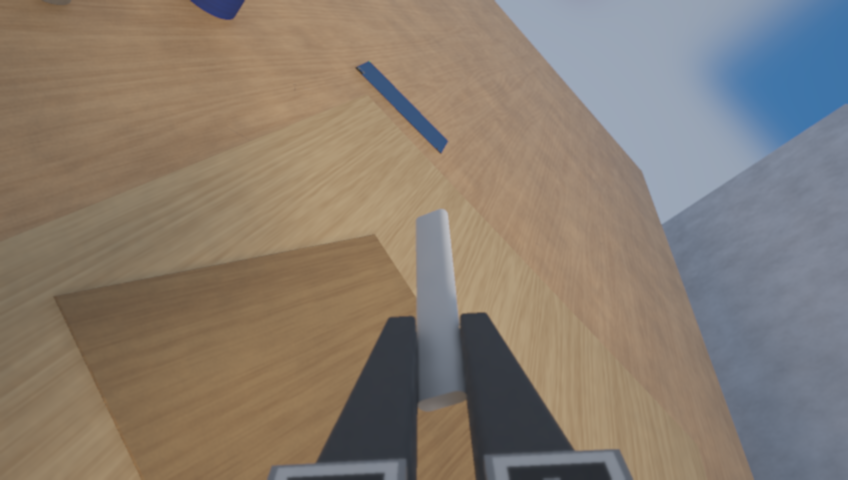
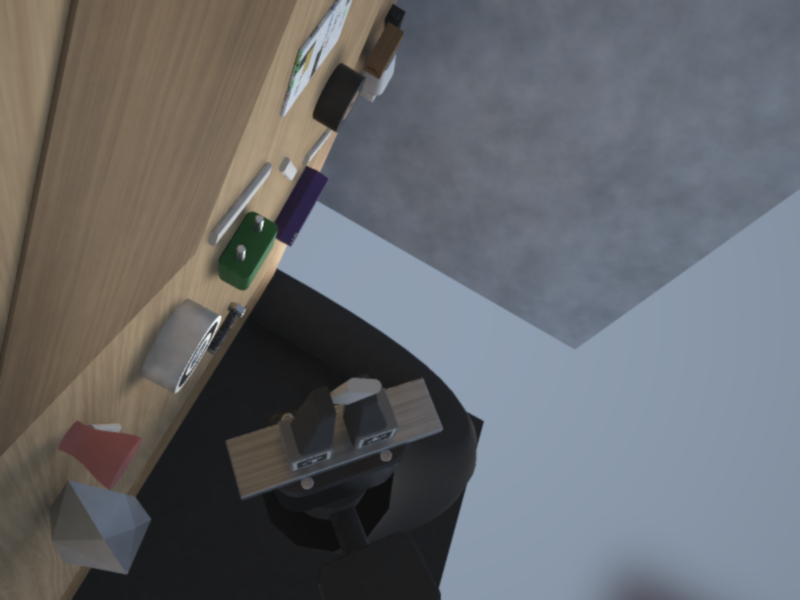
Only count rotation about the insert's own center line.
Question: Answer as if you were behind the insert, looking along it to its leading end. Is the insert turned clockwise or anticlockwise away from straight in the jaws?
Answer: Anticlockwise

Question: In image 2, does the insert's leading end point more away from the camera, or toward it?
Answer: Toward

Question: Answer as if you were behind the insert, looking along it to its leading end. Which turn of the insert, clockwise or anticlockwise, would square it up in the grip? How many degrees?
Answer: Clockwise, 21 deg

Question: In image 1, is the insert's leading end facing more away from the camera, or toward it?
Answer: Away

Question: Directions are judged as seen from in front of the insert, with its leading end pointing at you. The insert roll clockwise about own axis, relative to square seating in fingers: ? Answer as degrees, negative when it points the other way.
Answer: +21

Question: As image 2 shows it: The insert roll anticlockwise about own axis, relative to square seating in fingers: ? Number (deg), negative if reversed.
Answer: -21
